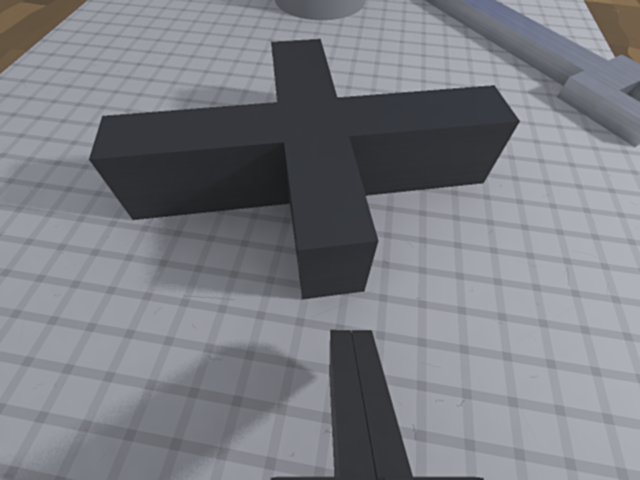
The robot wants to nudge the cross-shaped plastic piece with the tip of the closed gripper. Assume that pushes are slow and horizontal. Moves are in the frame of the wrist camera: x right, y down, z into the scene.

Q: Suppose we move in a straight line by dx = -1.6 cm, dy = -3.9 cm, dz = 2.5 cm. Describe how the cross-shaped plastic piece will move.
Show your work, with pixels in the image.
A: The push goes from [349, 349] to [301, 221].
In the image, it goes mostly up.
The center of mass is at [312, 153].
The push's line passes left of the center of mass.
Pushing up, left of the center of mass, turns it clockwise.
Answer: It slides, and turns clockwise by about 10° (seen from above).

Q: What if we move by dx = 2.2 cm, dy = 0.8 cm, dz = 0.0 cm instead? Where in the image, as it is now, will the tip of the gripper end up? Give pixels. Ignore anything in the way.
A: [425, 376]

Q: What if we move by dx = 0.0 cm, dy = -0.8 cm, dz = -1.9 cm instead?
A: [356, 341]

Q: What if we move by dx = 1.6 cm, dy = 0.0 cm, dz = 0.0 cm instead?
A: [403, 349]
